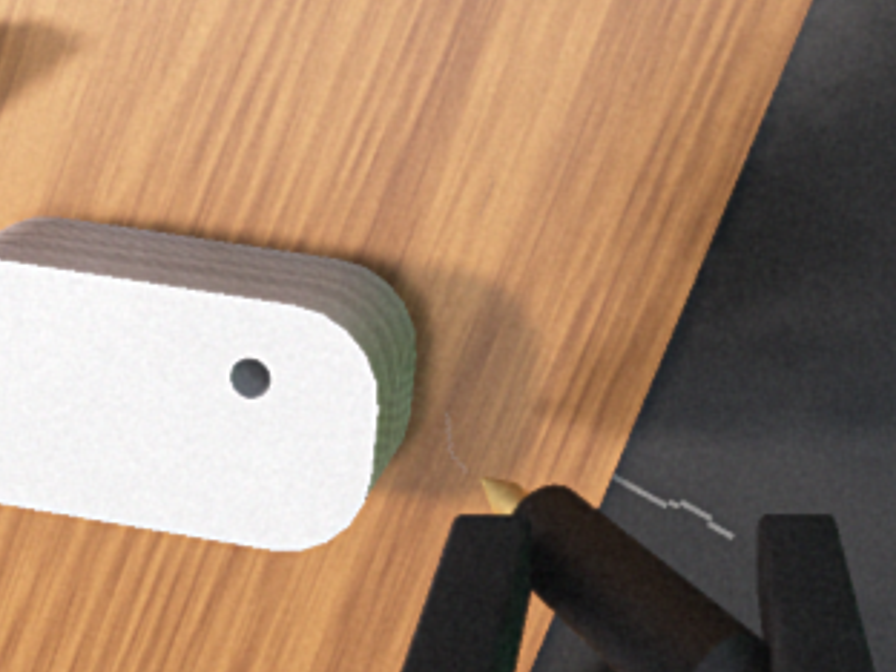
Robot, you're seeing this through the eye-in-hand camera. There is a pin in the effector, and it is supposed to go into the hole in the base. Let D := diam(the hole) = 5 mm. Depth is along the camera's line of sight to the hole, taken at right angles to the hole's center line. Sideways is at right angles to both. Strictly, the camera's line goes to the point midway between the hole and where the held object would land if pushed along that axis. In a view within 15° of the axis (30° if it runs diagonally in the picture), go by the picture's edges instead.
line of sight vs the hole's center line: 32°
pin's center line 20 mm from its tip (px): (569, 553)
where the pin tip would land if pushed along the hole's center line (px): (484, 478)
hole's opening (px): (250, 378)
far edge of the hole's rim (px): (239, 395)
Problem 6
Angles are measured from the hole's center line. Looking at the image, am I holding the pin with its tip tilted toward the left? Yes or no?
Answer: Yes
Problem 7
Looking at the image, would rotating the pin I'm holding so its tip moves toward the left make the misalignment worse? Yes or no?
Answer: Yes
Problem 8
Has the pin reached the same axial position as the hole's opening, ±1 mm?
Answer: yes
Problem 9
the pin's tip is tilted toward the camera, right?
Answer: no
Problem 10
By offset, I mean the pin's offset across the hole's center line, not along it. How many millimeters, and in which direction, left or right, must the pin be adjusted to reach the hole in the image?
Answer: 28.8 mm, left
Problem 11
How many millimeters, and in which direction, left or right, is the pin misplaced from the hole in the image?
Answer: 28.8 mm, right
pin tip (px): (483, 479)
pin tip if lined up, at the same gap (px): (249, 379)
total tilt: 39°
